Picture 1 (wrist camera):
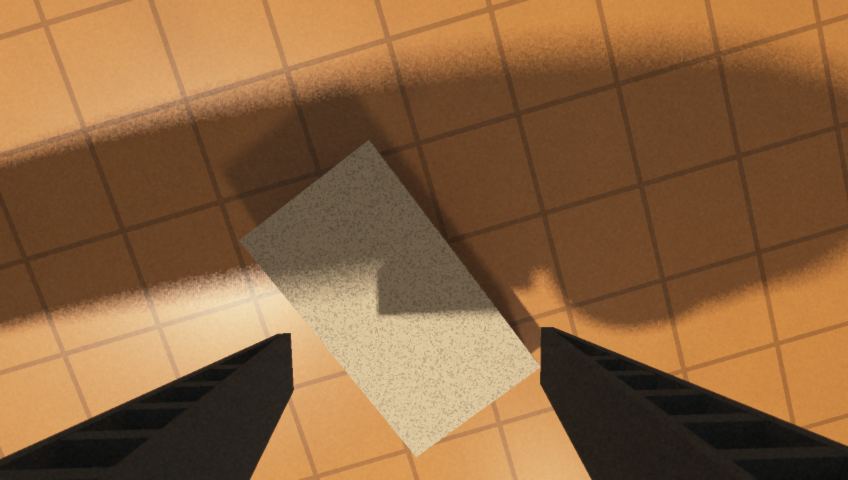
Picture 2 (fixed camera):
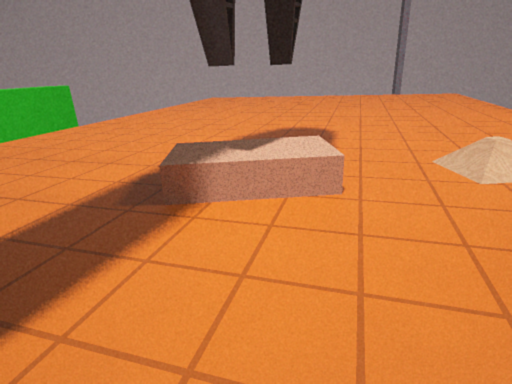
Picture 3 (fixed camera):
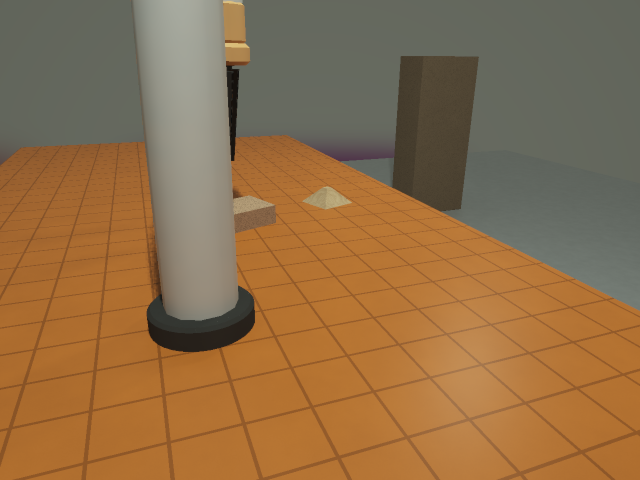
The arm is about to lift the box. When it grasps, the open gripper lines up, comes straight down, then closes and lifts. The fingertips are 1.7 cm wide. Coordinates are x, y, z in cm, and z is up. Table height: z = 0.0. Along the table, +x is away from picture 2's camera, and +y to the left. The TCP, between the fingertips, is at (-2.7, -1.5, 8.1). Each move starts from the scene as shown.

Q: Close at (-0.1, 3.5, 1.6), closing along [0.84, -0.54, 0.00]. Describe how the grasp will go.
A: A finger hits the box on the way in.

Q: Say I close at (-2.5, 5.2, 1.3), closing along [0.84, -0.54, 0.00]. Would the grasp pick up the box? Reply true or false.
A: false

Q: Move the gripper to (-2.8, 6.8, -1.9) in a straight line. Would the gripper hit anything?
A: Yes

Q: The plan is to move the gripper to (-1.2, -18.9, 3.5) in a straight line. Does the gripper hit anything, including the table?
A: No

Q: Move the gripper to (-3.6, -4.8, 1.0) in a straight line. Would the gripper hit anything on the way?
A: Yes.

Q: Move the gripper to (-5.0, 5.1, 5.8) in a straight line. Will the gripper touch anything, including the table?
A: No.
